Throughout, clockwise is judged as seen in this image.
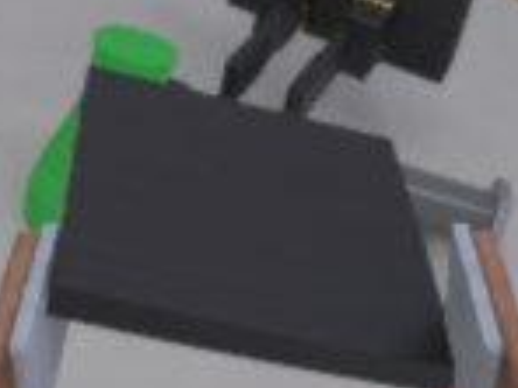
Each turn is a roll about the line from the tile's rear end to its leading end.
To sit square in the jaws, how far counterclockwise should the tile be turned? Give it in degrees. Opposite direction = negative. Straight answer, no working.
17
